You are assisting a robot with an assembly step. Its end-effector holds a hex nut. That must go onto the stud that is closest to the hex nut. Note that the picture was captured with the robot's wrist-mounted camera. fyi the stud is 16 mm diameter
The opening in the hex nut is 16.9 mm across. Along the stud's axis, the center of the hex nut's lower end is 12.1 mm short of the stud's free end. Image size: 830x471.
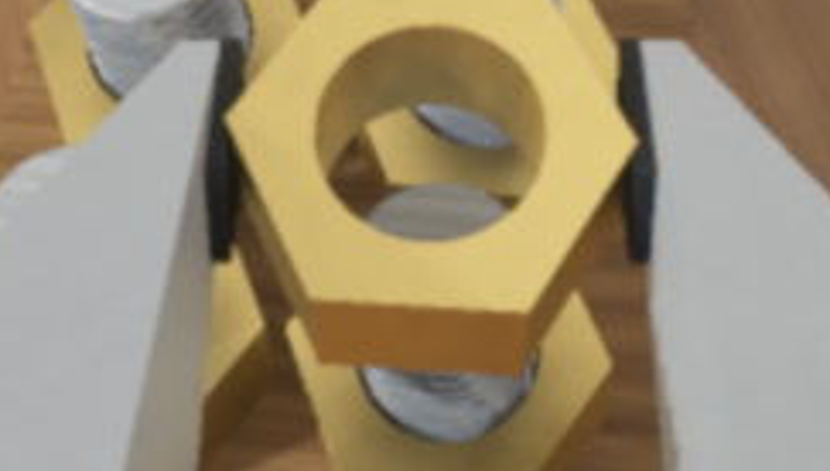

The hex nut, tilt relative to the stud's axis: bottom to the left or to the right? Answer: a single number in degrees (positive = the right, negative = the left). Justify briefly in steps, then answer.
Bottom at (430, 205)
10 mm back along its center line: (430, 150)
If it were straight, that would be at (423, 150)
The difference has a component of 6.8 px to the right
At about 13.64 px/mm, that's 6.8 / 13.64 = 0.5 mm
Its tail end leans asin(0.5 / 10) = 3° that way, so its bottom points to the left
Answer: -3

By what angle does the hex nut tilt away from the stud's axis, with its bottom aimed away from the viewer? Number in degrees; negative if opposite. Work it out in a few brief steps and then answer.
Bottom at (430, 205)
10 mm back along its center line: (430, 150)
If it were straight, that would be at (423, 150)
The difference has a component of 1.3 px toward the viewer
At about 12.72 px/mm, that's 1.3 / 12.72 = 0.1 mm
Its tail end leans asin(0.1 / 10) = 1° that way, so its bottom points away from the viewer
Answer: 1

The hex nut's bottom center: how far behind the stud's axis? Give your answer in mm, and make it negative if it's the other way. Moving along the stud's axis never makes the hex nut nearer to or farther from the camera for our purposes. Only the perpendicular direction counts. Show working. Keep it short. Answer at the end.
Bottom at (430, 205), stud at (437, 268)
Gap along the axis ≈ 12.1 mm
Pushed straight on, it lands at (437, 265)
Its miss has a component of 3.1 px away from the viewer
Scale that way ≈ 11.79 px/mm
Offset = 3.1 / 11.79 = 0.3 mm
Answer: 0.3

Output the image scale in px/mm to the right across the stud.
12.2

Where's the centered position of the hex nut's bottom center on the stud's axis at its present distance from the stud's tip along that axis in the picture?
(430, 209)

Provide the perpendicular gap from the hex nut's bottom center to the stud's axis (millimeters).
0.3
